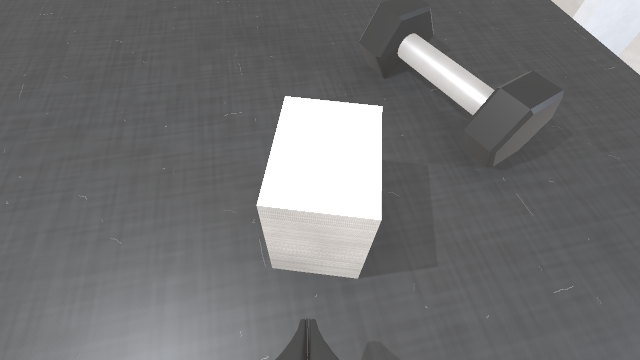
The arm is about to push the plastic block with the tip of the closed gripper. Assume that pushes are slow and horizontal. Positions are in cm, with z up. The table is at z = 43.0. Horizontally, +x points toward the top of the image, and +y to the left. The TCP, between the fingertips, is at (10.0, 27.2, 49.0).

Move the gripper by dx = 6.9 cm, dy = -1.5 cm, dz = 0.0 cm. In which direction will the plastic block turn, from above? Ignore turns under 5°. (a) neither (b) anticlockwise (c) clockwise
b

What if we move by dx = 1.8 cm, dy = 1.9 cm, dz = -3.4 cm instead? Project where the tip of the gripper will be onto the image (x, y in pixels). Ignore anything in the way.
(273, 309)

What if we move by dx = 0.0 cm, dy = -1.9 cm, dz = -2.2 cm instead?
(348, 344)

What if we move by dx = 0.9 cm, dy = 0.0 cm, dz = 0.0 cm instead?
(308, 314)

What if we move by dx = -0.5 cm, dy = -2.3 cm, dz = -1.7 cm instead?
(358, 355)

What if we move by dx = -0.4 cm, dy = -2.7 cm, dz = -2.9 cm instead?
(363, 355)

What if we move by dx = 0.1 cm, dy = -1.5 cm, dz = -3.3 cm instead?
(337, 344)

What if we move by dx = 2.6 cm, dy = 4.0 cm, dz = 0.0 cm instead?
(221, 273)
